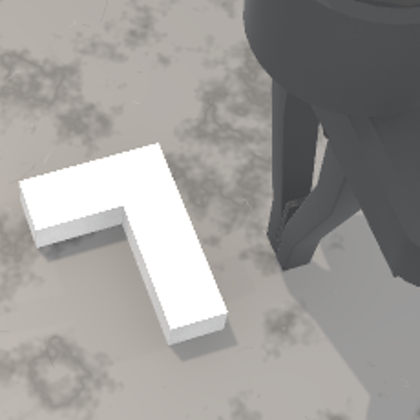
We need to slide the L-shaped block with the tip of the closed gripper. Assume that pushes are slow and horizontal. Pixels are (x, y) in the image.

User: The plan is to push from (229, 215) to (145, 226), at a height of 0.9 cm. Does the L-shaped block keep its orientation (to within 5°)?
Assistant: Yes
